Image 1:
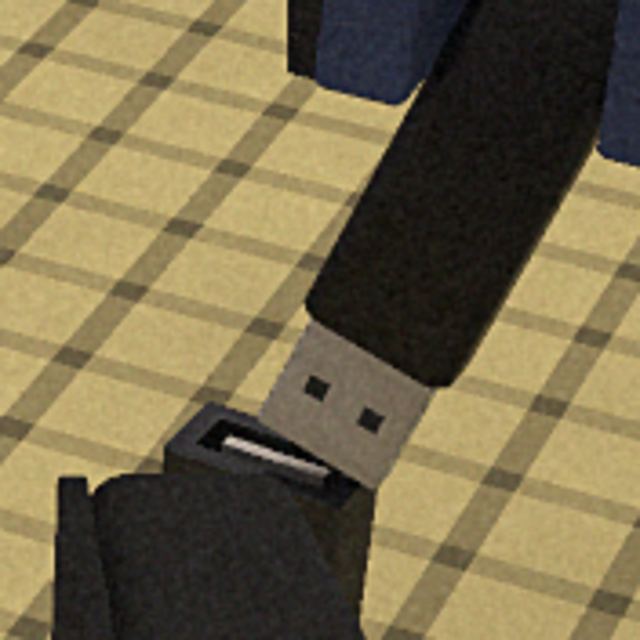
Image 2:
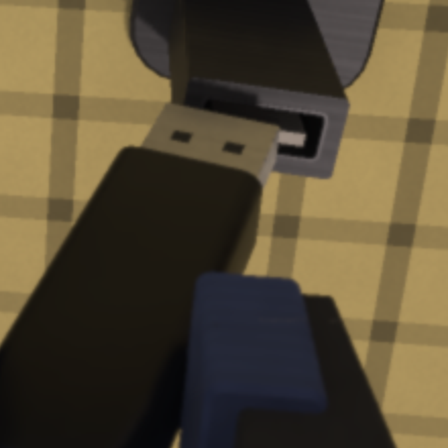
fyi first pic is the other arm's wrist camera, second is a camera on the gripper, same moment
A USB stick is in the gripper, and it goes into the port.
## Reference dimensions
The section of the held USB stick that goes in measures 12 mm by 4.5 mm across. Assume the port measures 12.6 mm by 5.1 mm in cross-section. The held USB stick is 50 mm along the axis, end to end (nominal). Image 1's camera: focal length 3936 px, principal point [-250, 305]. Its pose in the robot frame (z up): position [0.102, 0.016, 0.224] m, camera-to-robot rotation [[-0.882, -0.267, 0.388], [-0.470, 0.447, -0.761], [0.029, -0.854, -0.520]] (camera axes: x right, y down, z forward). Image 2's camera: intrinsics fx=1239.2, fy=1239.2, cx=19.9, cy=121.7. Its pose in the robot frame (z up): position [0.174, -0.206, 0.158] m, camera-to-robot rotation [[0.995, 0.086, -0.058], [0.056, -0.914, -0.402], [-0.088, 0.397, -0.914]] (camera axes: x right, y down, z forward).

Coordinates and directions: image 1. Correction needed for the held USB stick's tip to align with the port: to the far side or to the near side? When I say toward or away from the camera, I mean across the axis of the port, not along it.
Far side
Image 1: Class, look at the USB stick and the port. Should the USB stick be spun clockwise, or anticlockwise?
clockwise
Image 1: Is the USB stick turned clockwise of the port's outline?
No.
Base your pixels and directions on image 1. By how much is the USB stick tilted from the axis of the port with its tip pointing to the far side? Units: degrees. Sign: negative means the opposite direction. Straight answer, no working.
-5
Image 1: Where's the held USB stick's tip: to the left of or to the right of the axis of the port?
Right
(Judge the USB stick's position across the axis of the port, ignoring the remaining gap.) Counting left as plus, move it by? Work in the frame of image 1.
4.1 mm
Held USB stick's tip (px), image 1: [321, 448]
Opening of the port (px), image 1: [272, 453]
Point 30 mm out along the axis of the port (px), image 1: [308, 151]
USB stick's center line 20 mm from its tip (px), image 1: [427, 260]
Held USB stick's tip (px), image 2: [220, 131]
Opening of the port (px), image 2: [260, 129]
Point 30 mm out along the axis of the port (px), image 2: [293, 275]
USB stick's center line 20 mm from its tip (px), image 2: [162, 245]
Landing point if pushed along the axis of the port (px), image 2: [219, 122]
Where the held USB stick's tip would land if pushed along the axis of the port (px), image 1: [318, 469]
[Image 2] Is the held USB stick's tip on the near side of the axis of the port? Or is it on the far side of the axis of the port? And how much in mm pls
Near side, 1.5 mm
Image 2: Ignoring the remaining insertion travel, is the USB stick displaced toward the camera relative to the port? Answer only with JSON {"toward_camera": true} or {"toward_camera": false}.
{"toward_camera": true}
